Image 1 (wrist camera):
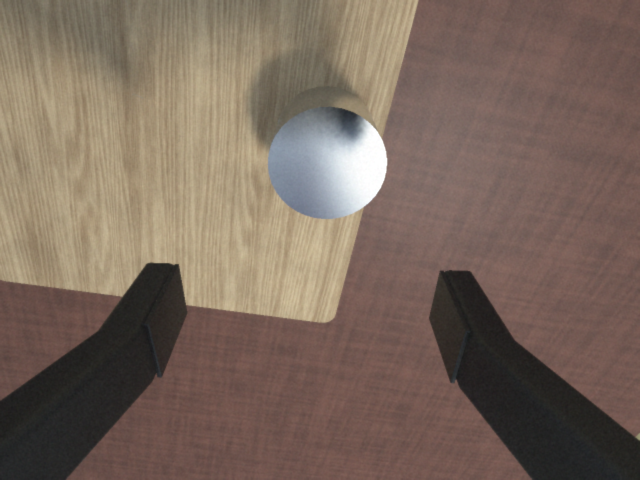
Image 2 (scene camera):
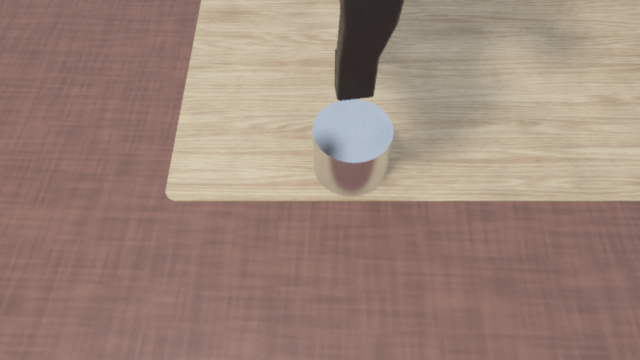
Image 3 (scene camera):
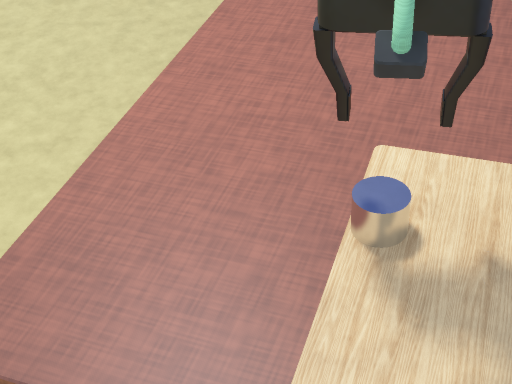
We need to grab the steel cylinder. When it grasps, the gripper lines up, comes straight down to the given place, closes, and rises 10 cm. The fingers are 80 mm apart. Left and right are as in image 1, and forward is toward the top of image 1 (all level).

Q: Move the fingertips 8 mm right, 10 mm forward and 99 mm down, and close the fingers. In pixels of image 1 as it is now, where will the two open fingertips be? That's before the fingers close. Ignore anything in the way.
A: (249, 152) and (406, 157)

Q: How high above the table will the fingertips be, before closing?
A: 27 mm

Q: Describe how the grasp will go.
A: It's held firmly, and lifts cleanly.
